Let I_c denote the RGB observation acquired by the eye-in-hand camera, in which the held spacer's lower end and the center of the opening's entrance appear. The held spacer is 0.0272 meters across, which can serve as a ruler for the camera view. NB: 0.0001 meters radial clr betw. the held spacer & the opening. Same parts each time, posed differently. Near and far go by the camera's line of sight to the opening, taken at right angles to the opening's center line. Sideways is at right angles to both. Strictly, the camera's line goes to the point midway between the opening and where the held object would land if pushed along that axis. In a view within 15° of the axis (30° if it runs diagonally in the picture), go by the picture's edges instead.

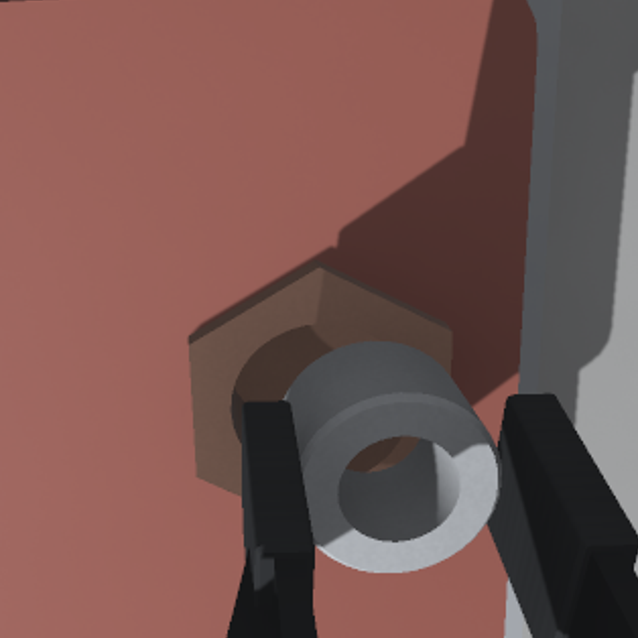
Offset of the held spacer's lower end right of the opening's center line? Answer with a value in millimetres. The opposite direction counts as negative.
5.9

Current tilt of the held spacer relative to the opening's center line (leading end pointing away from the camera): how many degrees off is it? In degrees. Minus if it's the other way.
-1

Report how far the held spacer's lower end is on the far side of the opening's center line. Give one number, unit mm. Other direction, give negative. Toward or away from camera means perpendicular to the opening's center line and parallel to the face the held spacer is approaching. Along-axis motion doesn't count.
2.3
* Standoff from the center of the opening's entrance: 5.1 mm

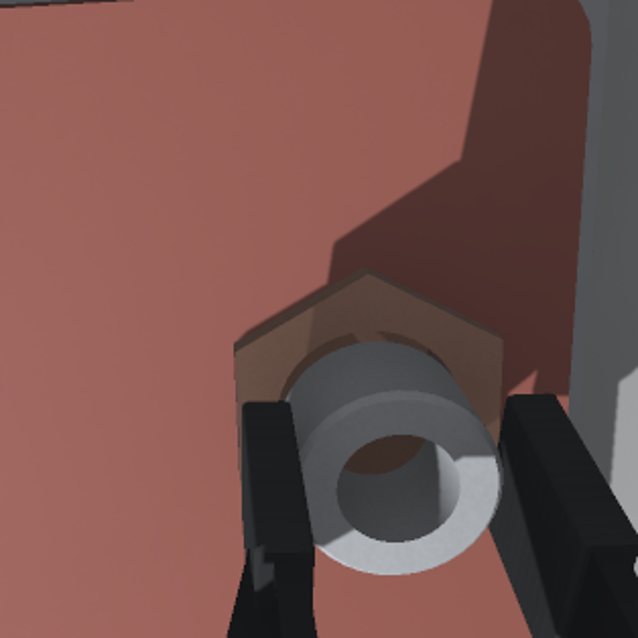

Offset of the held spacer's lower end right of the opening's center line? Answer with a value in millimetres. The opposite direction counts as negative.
0.0

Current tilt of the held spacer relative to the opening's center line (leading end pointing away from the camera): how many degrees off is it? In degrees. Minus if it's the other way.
0

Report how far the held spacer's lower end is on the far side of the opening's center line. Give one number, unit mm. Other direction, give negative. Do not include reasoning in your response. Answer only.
0.0
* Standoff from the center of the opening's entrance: 3.2 mm

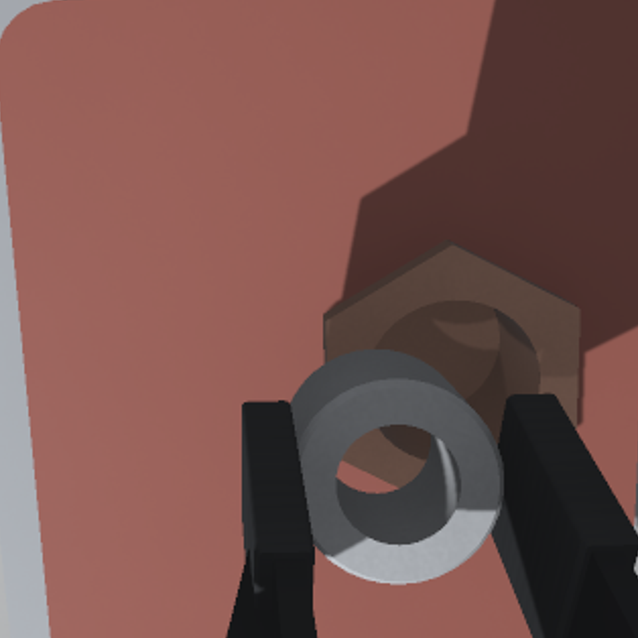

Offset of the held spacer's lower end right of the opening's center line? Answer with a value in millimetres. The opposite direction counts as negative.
-14.3

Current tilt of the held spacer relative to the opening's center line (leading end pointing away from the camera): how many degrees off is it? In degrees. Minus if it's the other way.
7
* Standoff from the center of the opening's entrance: 10.5 mm

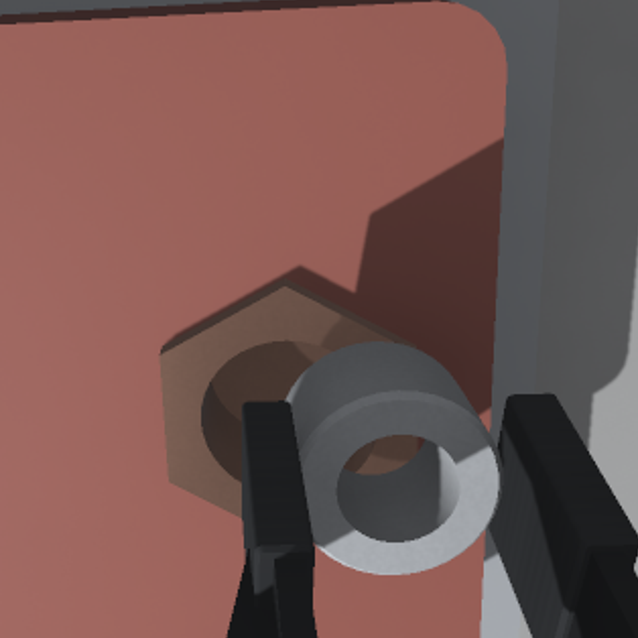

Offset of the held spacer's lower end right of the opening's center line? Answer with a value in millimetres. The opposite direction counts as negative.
12.4

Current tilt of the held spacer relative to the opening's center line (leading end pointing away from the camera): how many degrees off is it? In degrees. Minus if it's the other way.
1

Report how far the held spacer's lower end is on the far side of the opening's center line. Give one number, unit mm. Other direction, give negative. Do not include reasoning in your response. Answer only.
-1.4
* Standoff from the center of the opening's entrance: 5.7 mm
